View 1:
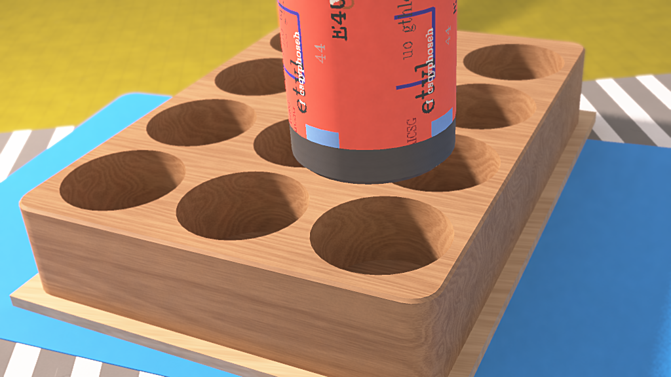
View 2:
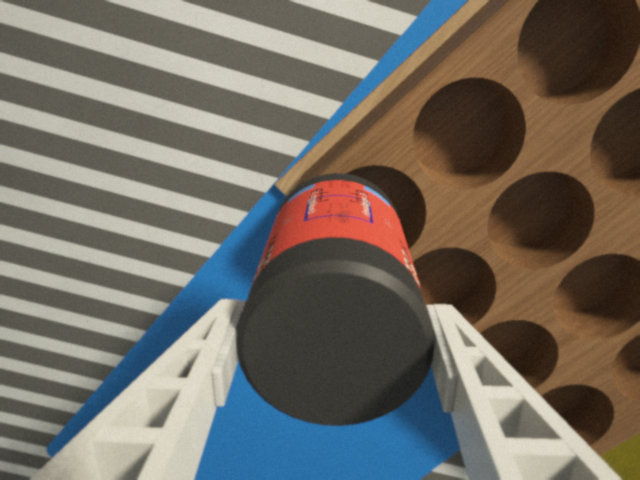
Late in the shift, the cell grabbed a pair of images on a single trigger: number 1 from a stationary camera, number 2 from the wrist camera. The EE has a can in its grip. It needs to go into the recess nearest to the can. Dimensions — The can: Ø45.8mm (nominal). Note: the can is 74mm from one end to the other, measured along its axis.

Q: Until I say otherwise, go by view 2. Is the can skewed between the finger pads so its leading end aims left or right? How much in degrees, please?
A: 0 degrees
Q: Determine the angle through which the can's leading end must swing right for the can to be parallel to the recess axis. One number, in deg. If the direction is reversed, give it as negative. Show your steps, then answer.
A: Leading end at (337,232)
50 mm back along its center line: (335,300)
If it were straight, that would be at (334,300)
The difference has a component of 1.1 px right
At about 3.65 px/mm, that's 1.1 / 3.65 = 0.3 mm
Its rear end leans asin(0.3 / 50) = 0° that way
So: 0
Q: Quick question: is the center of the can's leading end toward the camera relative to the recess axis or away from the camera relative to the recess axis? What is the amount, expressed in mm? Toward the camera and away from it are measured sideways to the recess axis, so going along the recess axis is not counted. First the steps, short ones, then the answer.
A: View 2: leading end at (337,232), recess at (374,216)
View 1: leading end at (373,148), recess at (381,232)
Let g be the gap along the axis, d the offset away from view 2's camera, and s the offset to the right in view 2
s ≈ -15.4 mm
In view 2 it looks 3.6 mm out along the axis: 0.35 g + 0.93 d + 0.09 s = 3.6
In view 1 it looks 23.9 mm out along the axis: 0.84 g + 0.25 d + 0.48 s = 23.9
Solving: g = 40.2 mm, d = -9.8 mm
So: Toward, 9.8 mm
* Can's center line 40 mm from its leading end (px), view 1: (367,10)
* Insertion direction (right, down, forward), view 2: [0.03, -0.39, 0.92]
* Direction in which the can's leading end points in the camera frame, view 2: [0.02, -0.39, 0.92]
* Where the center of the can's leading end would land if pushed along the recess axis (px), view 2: (338,198)
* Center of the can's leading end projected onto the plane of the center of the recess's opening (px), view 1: (378,264)
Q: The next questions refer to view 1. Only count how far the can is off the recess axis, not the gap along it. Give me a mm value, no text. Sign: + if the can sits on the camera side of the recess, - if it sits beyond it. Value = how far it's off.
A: 18.1
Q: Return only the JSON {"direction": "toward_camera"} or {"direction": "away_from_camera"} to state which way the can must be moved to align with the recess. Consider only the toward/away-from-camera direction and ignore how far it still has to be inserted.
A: {"direction": "away_from_camera"}
